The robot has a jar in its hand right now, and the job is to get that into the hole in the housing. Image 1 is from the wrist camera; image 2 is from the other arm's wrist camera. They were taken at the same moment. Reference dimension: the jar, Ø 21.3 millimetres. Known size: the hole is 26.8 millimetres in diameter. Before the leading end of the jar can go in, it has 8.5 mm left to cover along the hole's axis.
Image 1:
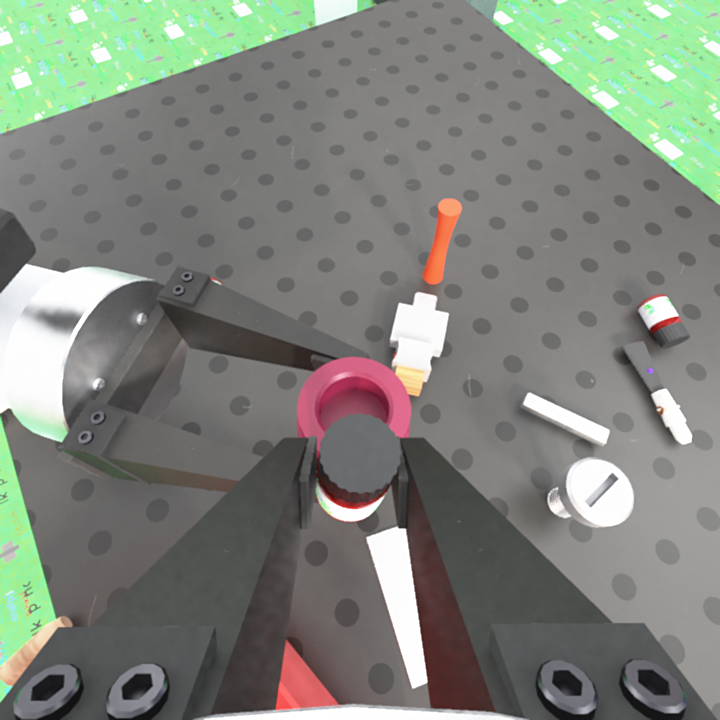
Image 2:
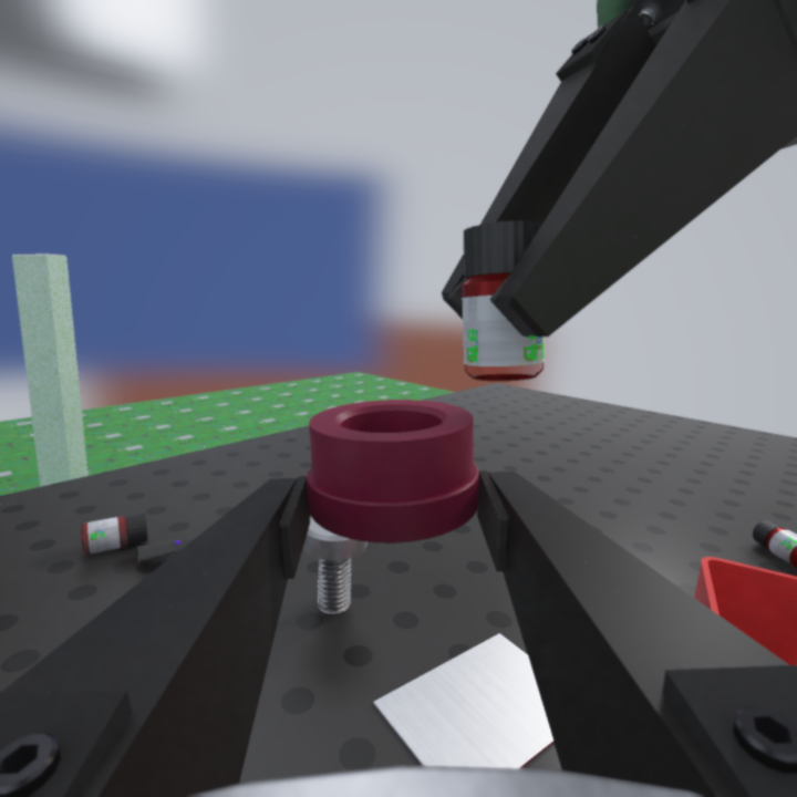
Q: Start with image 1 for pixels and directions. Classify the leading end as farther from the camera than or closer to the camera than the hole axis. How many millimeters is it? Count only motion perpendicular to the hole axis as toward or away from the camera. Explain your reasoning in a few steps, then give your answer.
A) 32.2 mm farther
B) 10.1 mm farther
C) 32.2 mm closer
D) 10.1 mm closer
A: Image 1: leading end at (348, 488), hole at (354, 406)
Image 2: leading end at (503, 377), hole at (391, 417)
Let g be the gap along the axis, d the offset away from image 1's camera, and s the offset to the right in image 1
s ≈ -0.1 mm
In image 1 it looks -26.3 mm out along the axis: 0.39 g + 0.92 d = -26.3
In image 2 it looks 10.1 mm out along the axis: 0.97 g - 0.06 d + 0.24 s = 10.1
Solving: g = 8.4 mm, d = -32.2 mm
Final answer: C
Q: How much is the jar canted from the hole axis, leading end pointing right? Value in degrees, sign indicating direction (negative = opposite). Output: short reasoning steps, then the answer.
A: Leading end at (348, 488)
30 mm back along its center line: (357, 462)
If it were straight, that would be at (350, 462)
The difference has a component of 6.6 px right
At about 3.78 px/mm, that's 6.6 / 3.78 = 1.7 mm
Its rear end leans asin(1.7 / 30) = 3° that way, so its leading end points left
Final answer: -3
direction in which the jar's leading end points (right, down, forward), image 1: [-0.10, 0.48, 0.87]
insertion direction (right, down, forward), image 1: [-0.04, 0.48, 0.88]
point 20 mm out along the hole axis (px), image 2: (389, 340)
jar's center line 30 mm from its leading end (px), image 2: (502, 264)
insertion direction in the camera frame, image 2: [0.02, 0.98, 0.21]
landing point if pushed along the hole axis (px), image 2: (502, 407)
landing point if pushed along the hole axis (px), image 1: (348, 493)
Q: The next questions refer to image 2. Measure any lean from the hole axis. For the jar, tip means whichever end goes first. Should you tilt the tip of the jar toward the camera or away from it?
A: away
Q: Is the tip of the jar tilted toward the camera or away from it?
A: toward
